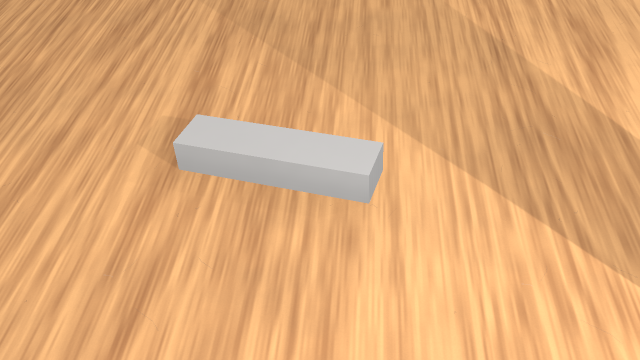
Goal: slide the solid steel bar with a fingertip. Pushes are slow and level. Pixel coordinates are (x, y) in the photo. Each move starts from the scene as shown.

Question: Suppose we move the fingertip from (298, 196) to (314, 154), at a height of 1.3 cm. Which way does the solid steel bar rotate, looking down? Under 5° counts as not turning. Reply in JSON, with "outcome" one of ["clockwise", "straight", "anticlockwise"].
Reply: {"outcome": "anticlockwise"}

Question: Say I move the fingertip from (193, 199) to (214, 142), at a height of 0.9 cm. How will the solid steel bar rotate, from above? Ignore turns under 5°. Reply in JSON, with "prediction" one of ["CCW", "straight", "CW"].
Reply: {"prediction": "CW"}

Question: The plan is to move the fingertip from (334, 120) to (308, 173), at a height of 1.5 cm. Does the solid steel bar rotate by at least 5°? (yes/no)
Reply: yes

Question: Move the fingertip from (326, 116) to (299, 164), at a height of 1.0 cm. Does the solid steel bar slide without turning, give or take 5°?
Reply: No.

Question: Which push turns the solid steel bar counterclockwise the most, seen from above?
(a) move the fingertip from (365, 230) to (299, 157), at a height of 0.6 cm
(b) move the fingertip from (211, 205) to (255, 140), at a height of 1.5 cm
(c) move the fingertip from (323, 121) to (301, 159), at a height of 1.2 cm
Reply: (a)

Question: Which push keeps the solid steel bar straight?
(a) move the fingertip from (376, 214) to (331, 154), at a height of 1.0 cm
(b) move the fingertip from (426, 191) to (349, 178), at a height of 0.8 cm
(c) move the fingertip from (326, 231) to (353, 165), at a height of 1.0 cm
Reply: (b)

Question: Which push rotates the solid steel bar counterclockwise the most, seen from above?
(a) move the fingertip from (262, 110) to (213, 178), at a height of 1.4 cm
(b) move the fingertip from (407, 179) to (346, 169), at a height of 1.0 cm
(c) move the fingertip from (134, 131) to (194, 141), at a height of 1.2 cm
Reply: (a)
